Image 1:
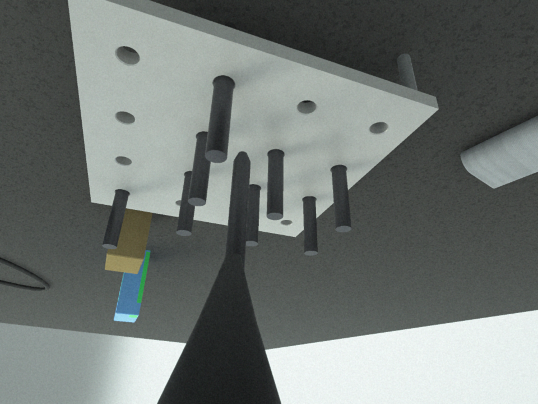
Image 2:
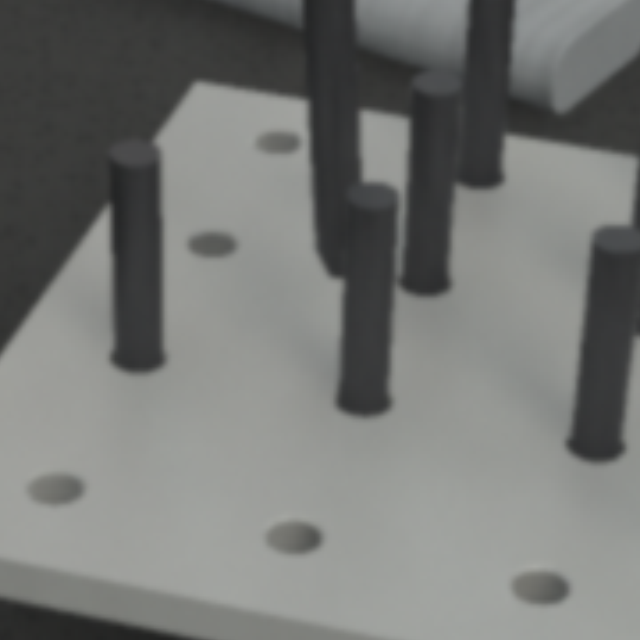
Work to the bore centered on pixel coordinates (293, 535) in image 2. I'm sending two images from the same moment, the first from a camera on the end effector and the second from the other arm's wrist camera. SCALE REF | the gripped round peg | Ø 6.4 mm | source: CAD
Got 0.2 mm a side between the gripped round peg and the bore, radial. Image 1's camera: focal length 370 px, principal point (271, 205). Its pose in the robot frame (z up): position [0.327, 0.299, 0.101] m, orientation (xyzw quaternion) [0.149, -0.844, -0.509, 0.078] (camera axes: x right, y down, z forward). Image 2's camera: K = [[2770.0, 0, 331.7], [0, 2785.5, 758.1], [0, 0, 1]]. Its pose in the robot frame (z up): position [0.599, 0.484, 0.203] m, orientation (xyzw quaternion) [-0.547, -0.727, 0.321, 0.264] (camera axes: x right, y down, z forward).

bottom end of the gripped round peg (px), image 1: (242, 154)
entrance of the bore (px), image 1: (125, 118)
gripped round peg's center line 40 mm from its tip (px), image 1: (235, 251)
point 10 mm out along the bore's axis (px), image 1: (119, 140)
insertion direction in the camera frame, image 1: [0.02, -0.88, 0.47]
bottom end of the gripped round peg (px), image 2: (341, 272)
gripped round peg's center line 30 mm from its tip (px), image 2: (331, 53)
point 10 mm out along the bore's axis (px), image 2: (295, 464)
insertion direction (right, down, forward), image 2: [-0.03, 0.76, 0.65]
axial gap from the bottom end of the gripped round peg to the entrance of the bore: 9.2 mm
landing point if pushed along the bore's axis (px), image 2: (338, 334)
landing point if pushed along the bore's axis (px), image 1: (244, 134)
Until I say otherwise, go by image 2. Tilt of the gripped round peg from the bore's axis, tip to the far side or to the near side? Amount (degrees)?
0°
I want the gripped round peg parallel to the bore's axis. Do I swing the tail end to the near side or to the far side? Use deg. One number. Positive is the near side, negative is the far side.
0
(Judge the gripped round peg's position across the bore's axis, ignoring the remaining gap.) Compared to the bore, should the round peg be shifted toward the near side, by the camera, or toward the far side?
Toward the near side, 43.8 mm.
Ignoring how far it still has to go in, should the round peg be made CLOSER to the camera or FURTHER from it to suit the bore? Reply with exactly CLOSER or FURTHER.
CLOSER
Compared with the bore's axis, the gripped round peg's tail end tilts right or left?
left
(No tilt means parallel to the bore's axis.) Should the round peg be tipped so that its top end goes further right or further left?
right
